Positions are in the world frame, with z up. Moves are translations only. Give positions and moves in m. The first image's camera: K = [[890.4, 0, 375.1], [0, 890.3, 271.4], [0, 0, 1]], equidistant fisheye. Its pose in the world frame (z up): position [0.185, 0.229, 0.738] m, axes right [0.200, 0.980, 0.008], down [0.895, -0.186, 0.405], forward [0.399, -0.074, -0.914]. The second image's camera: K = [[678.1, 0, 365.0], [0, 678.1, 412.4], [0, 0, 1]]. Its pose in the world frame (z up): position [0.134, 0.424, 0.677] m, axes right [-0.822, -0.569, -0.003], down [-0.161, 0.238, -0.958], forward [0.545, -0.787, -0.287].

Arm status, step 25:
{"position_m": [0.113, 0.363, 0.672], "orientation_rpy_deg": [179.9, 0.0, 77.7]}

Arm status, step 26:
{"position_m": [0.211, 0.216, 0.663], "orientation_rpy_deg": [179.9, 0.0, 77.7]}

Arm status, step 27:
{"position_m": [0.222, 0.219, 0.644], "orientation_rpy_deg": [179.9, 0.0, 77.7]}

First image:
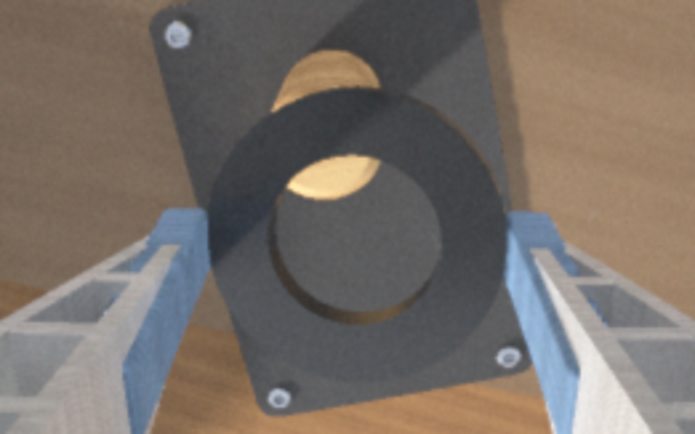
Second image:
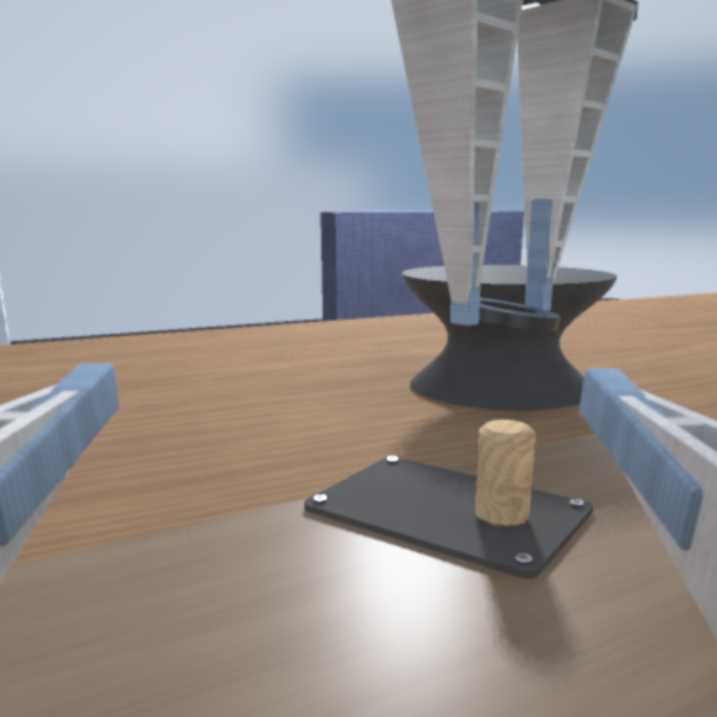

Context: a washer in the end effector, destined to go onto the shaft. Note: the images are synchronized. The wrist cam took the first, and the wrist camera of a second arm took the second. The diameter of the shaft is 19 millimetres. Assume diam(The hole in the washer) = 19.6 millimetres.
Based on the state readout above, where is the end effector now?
[0.222, 0.219, 0.644]
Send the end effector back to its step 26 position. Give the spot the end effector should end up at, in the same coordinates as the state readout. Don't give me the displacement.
[0.211, 0.216, 0.663]
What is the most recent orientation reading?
[179.9, 0.0, 77.7]
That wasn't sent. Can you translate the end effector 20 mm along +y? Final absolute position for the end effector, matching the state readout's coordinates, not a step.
[0.222, 0.239, 0.644]
